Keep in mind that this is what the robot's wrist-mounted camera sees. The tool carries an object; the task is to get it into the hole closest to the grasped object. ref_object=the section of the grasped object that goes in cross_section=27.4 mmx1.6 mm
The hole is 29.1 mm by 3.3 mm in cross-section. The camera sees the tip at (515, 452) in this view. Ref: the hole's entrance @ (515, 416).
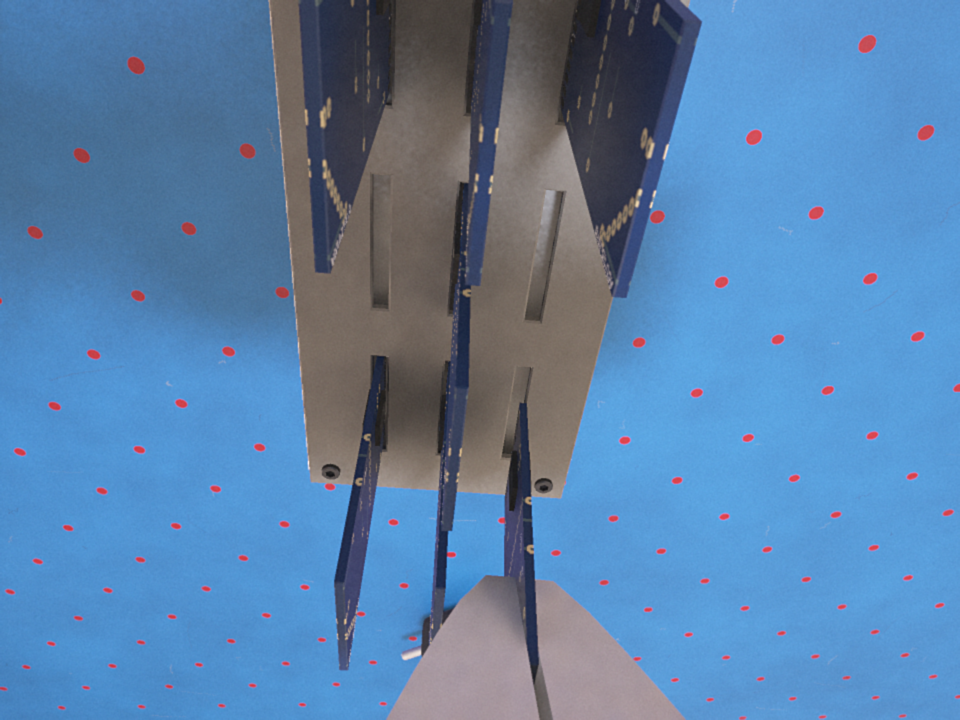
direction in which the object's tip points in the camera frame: [0.03, -0.53, 0.85]
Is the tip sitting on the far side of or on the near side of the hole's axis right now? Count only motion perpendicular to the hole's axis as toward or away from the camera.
far side
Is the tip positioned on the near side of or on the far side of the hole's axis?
far side
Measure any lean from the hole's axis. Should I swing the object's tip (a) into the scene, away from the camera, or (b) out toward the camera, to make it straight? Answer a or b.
b
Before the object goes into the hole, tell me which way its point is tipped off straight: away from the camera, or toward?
Away
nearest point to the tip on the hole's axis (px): (517, 449)
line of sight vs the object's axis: 39 degrees
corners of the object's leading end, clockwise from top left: (519, 402), (527, 402), (511, 498), (504, 497)
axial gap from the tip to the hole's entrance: 11 mm
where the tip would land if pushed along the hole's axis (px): (513, 419)
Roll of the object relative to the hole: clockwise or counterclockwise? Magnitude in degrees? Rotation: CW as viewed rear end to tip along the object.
0 degrees
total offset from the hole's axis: 1 mm
